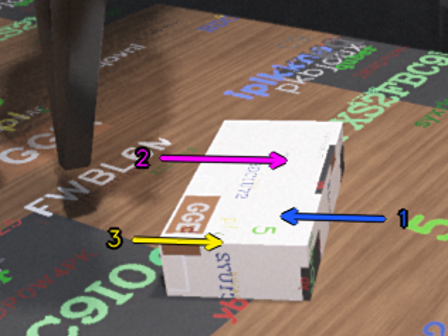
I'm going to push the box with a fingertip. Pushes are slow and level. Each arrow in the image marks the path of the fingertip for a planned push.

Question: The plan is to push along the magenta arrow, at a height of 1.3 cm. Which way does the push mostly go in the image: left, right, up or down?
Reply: right

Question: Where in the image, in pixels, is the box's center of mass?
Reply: (263, 200)

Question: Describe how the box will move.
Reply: It slides, and turns clockwise by about 30° (seen from above).
